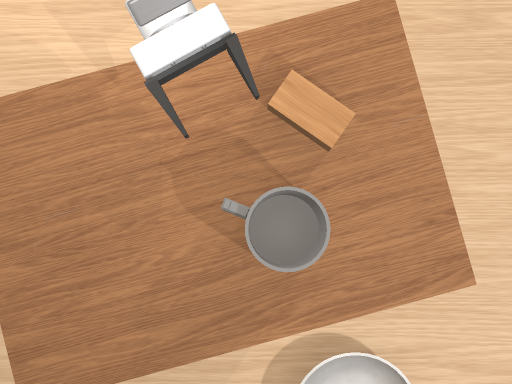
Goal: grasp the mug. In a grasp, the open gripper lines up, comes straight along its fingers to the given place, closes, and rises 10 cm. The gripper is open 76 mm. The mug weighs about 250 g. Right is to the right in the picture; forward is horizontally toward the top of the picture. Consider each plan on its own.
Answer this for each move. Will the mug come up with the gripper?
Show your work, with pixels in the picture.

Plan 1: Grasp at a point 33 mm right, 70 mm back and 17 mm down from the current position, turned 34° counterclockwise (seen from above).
Open fingertips: (239, 223) and (273, 155)
Their height above the table: 82 mm
Way in: clear.
The fingers overlap it by 24 mm from their tips.
Width at the pads: 17 mm
Once gripped, the pads press on it head-on.
Weight: about 250 g
Center of mass: (280, 227)
The pads can hold that.
Answer: Yes.

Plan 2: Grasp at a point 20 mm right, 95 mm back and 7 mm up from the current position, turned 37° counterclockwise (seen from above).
Open fingertips: (226, 249) and (258, 177)
Their height above the table: 106 mm
Way in: clear.
Between the pads: nothing. They close 5 mm short of it.
Answer: No.
